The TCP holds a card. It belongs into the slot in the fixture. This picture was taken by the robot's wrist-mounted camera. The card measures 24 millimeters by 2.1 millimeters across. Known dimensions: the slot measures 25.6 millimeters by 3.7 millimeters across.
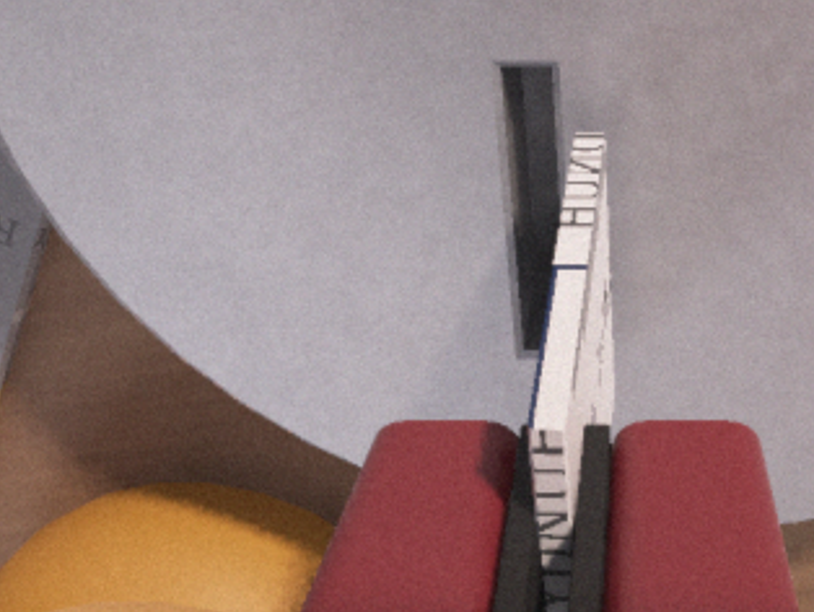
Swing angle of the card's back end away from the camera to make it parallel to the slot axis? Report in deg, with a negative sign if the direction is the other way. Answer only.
-2
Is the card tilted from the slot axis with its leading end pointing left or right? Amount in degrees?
Right, 1°
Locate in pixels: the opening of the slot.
(535, 221)
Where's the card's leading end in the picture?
(596, 269)
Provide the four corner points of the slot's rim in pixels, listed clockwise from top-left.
(499, 69), (551, 69), (567, 354), (522, 354)
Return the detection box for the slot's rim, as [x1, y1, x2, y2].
[499, 69, 567, 354]
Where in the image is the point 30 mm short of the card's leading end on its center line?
(561, 555)
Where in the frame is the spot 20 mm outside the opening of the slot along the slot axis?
(510, 378)
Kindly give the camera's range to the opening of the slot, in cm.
11.1 cm
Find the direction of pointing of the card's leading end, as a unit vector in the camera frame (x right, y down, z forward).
[0.02, -0.60, 0.80]
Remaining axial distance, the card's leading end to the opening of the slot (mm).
3 mm
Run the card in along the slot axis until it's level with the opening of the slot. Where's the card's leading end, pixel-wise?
(598, 249)
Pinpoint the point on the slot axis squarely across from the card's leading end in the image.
(532, 240)
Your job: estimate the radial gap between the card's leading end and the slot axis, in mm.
5 mm
